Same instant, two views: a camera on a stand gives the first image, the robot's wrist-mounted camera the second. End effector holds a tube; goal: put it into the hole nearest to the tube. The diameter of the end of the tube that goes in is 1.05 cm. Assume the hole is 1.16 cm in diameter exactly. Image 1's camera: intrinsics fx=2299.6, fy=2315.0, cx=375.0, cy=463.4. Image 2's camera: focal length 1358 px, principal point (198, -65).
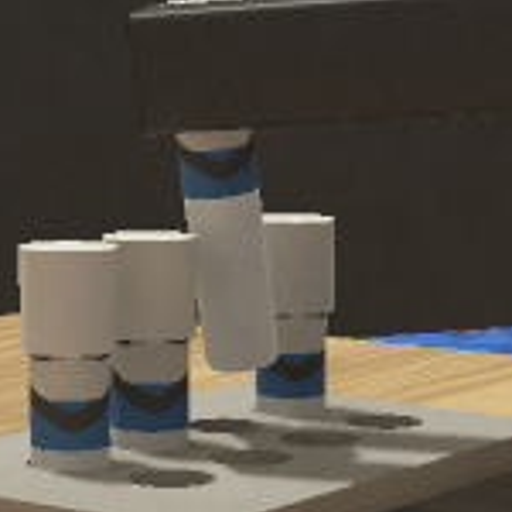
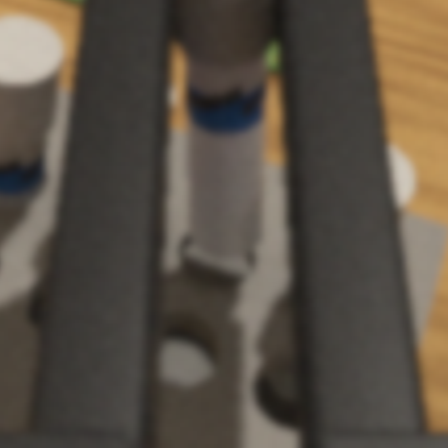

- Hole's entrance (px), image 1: (223, 425)
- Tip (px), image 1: (243, 362)
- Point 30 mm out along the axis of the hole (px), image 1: (223, 215)
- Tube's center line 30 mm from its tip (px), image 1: (216, 154)
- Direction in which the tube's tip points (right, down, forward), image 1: [0.11, 0.94, 0.31]
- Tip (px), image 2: (226, 233)
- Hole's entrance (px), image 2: (217, 254)
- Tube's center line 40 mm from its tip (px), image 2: (225, 17)
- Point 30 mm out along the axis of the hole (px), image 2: (248, 122)
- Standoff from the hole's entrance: 9.2 mm
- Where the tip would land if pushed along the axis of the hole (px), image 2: (217, 271)
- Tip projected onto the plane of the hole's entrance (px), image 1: (243, 426)
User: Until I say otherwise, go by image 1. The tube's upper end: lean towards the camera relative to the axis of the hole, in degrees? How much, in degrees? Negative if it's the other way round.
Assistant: 6
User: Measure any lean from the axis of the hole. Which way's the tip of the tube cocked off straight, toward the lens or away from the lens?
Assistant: Away
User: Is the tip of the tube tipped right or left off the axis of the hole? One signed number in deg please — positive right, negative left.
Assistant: 7
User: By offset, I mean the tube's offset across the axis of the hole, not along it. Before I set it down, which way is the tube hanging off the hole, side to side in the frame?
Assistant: Right
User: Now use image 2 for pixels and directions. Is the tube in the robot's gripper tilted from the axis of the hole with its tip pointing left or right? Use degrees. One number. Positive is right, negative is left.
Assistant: 9
